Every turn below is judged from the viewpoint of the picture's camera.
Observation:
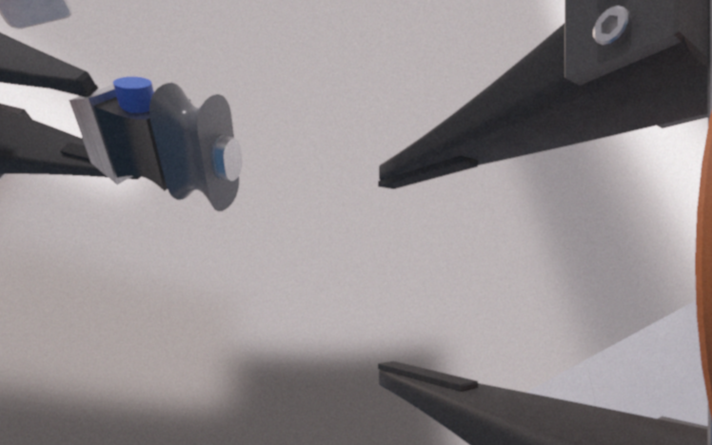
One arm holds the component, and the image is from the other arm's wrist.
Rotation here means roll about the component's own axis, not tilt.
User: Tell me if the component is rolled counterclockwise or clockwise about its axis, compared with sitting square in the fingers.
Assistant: Clockwise
